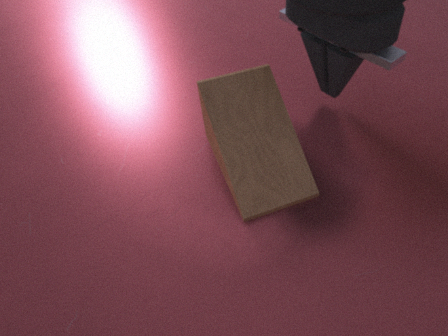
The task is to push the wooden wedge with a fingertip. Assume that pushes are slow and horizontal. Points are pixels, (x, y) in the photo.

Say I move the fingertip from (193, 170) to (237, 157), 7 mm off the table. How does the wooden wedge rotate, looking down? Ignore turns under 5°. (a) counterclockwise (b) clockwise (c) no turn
a
